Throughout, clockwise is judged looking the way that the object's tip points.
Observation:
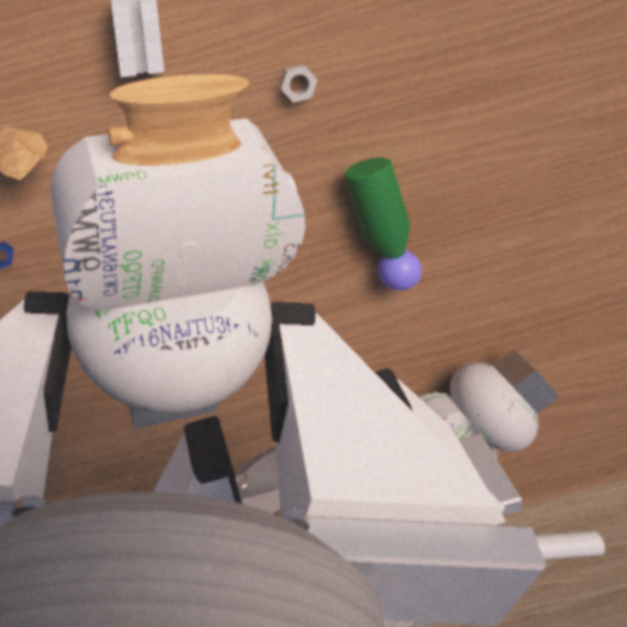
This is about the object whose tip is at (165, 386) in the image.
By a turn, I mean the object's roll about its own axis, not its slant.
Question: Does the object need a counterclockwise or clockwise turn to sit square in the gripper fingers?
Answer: clockwise

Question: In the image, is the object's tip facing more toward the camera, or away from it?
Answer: away
